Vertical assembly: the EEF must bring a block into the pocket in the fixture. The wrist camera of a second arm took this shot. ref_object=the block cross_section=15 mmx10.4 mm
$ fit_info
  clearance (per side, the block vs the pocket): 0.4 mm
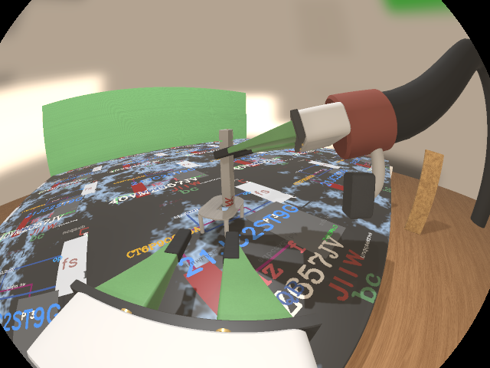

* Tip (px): [228, 204]
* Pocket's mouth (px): [224, 206]
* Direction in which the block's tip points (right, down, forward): [0.02, 0.94, 0.34]
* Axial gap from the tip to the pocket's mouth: 1 mm
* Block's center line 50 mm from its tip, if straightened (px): [227, 163]
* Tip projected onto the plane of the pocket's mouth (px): [228, 205]
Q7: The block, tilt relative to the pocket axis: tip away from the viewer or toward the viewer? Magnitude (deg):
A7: 0°
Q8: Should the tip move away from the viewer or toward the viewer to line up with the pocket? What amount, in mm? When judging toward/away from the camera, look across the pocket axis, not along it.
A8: Unclear from this view: somewhere between 10 mm toward and 1 mm away. I'd look again from closer, or from another side.
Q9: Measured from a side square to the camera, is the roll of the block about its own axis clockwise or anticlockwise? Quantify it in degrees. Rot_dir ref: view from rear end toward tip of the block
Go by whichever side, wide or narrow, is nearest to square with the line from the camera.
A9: Can't tell exactly from this view: somewhere between 45° clockwise and 8° clockwise. I'd look again from closer, or from another side.
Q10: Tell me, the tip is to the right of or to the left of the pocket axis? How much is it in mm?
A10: Right, 6 mm
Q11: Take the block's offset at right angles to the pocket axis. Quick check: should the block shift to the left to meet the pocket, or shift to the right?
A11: It should shift to the left.
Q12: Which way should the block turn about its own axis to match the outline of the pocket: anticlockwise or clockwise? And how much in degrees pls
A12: Can't tell exactly from this view: probably between 34° clockwise and 4° anticlockwise. A closer look or another angle would help.
